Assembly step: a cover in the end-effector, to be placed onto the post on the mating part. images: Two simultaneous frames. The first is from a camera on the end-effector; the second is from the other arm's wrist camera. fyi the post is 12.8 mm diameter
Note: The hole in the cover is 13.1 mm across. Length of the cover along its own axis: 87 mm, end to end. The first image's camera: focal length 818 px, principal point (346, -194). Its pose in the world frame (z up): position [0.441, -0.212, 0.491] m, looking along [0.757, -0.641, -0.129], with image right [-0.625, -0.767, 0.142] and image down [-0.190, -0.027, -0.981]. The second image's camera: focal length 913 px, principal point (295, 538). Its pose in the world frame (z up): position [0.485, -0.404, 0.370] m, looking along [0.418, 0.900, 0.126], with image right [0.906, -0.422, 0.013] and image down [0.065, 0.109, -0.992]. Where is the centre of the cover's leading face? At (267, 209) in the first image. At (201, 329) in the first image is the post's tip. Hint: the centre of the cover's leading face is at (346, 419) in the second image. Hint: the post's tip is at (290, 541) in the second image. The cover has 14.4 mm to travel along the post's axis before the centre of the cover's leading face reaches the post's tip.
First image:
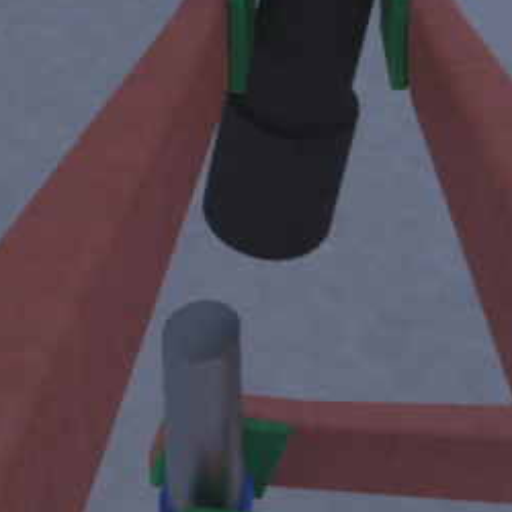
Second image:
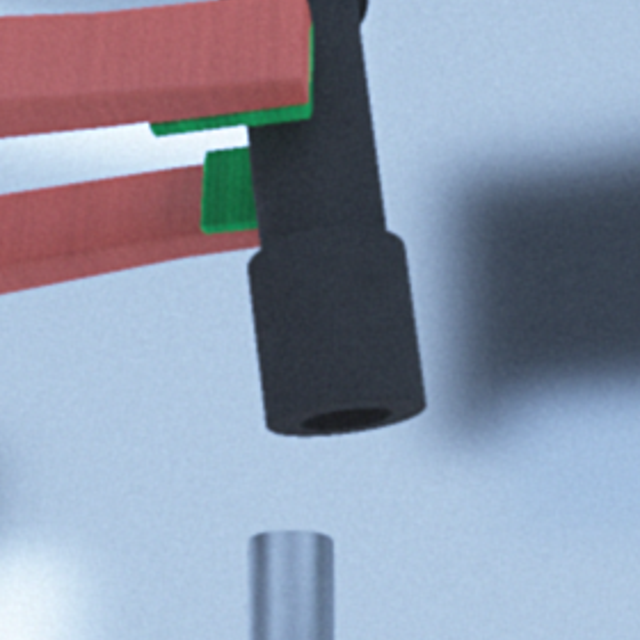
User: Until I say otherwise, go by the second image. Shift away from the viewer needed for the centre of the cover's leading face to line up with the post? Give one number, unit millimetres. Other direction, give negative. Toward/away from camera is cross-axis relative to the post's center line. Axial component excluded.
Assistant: 12.0
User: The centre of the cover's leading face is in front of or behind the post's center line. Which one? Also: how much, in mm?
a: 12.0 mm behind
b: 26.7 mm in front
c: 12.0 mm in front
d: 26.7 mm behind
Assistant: c
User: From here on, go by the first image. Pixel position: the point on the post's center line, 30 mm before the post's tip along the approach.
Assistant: (196, 163)
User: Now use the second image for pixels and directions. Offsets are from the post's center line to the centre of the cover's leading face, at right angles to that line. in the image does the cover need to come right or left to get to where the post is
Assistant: left
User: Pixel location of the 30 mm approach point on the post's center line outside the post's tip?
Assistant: (292, 357)
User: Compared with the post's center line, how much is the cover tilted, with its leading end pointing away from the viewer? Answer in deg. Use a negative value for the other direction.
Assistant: 11
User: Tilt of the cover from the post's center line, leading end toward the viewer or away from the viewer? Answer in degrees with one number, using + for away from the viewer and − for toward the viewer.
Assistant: 11
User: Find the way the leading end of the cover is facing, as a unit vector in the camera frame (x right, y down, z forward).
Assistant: [0.12, 0.99, -0.08]
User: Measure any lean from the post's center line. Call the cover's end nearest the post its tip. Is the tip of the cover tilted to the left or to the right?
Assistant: The tip is tilted to the right.
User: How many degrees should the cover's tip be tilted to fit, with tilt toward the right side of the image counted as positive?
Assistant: -7°
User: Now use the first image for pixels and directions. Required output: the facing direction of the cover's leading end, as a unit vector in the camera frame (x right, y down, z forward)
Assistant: [-0.22, 0.95, 0.24]
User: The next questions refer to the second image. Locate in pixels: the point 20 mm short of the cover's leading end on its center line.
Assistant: (328, 280)
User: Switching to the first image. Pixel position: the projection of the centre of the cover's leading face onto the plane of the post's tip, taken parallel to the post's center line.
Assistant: (268, 283)
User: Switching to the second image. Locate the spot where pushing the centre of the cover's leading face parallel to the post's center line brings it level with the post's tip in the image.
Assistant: (347, 518)
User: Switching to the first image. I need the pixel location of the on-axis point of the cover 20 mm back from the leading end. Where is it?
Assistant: (290, 111)
